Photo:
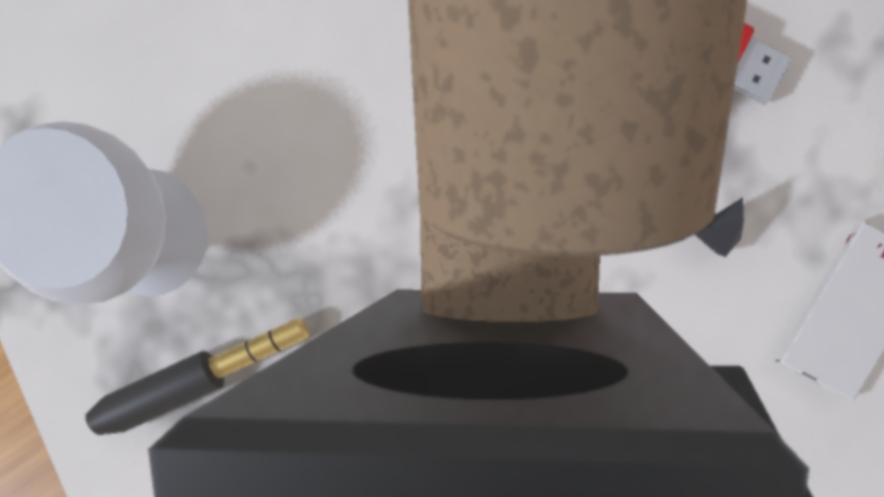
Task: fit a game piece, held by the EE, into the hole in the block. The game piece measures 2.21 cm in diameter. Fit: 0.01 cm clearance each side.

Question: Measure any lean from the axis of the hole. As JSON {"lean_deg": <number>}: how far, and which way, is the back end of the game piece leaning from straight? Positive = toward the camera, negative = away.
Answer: {"lean_deg": 16}
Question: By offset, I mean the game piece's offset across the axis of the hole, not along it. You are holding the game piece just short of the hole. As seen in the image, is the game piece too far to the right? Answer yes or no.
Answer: Yes
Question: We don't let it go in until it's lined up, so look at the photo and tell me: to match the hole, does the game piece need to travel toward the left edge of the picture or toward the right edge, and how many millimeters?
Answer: Toward the left edge, 5.6 mm
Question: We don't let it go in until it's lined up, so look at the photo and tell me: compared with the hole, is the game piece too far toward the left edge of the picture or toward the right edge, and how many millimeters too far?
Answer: Toward the right edge, 5.6 mm
